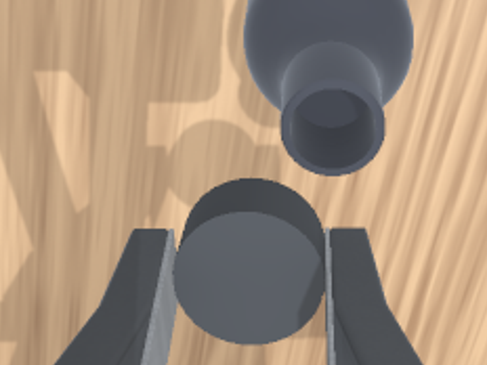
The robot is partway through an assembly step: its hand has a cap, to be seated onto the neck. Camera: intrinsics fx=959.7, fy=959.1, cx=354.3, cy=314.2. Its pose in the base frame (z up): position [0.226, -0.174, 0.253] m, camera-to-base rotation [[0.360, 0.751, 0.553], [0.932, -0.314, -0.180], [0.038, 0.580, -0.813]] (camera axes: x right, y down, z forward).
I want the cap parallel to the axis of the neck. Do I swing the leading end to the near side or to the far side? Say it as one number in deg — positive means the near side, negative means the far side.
5
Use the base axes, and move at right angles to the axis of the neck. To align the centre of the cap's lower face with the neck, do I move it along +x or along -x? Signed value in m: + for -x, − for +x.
0.0067
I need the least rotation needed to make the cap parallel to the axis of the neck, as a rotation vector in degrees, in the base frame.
[1, 5, 0]
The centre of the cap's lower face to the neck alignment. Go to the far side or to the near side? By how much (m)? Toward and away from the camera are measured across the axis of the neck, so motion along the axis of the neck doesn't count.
Near side, 0.0134 m
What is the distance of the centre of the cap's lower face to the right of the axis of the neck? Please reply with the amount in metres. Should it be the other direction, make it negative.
-0.0130
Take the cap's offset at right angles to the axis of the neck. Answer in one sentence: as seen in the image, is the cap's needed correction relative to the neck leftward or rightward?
Its needed correction is rightward.
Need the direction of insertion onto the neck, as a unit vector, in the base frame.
[0.00, 0.00, -1.00]
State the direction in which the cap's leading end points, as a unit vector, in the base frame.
[0.09, -0.02, -1.00]
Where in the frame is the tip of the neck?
(332, 129)
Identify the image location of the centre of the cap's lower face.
(254, 242)
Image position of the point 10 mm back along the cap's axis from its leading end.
(250, 270)
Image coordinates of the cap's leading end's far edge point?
(254, 303)
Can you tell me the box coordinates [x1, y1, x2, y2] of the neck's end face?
[280, 79, 385, 177]
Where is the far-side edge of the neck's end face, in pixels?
(330, 177)
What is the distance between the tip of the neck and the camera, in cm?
17.3 cm
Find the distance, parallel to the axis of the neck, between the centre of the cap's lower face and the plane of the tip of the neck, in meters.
0.0171 m
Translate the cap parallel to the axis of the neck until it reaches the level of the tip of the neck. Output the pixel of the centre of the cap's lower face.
(258, 194)
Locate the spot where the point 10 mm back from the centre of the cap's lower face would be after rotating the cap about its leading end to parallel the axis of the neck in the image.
(251, 275)
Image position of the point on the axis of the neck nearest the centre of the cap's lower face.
(335, 174)
